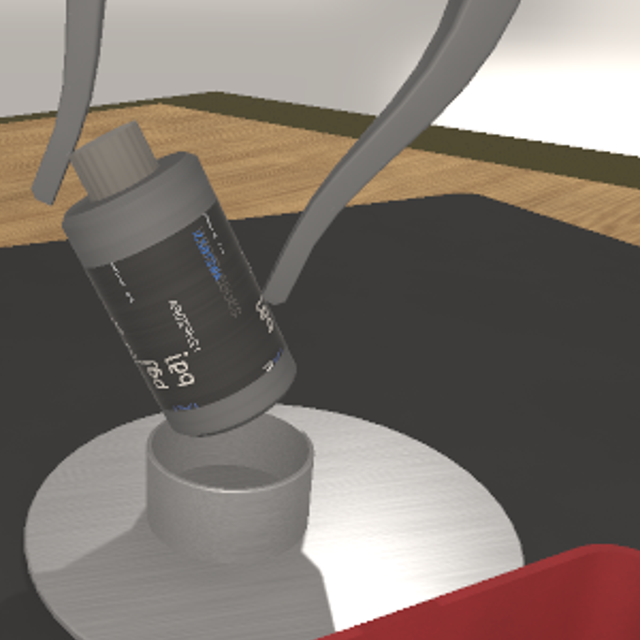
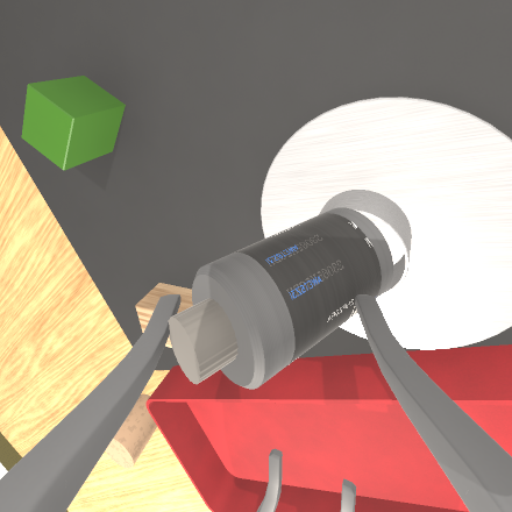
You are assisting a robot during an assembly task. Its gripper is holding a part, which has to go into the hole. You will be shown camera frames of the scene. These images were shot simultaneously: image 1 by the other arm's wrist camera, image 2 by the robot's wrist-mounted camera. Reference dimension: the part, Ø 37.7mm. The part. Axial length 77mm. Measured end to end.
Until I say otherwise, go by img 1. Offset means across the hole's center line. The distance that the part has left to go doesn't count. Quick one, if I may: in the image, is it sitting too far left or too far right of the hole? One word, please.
right
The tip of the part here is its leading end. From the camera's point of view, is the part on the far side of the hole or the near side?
The far side
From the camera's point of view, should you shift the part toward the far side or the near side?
The near side
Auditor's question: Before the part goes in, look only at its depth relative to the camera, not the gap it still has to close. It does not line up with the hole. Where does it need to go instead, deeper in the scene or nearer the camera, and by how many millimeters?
Nearer the camera, 8.8 mm
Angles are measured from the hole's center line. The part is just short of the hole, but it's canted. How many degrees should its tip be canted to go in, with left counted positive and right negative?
+27°
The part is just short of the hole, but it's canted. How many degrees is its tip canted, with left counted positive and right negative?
-27°
